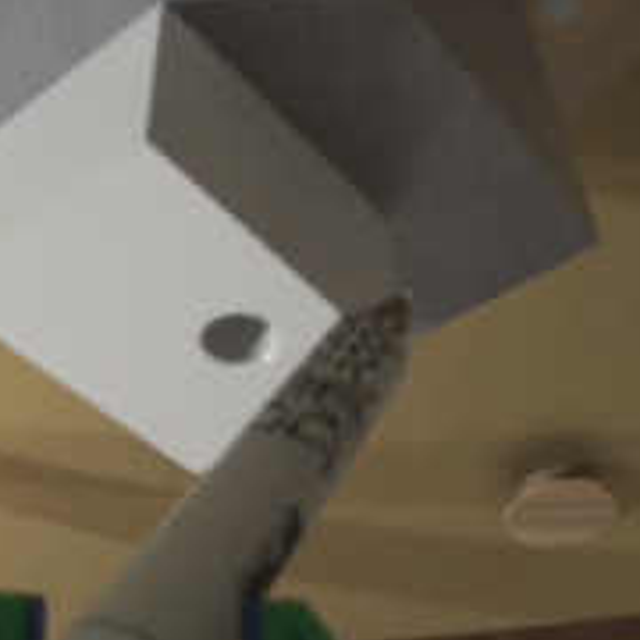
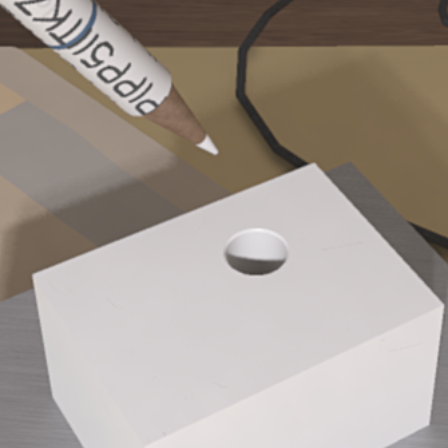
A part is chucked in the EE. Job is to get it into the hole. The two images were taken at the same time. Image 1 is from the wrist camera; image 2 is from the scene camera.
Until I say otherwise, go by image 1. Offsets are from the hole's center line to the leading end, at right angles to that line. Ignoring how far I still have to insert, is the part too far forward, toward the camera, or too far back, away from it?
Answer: It's too far forward.
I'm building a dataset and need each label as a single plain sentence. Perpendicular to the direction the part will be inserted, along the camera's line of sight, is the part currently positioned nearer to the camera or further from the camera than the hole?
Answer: It is positioned nearer to the camera.
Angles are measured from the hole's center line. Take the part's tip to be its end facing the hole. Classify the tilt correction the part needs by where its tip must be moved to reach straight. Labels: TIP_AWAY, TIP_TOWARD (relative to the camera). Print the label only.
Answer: TIP_TOWARD
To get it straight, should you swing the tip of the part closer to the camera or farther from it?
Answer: closer
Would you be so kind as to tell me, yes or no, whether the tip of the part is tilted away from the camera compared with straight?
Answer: Yes
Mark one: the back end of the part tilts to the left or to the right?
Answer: left
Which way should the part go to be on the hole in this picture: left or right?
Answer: left
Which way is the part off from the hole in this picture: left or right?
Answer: right
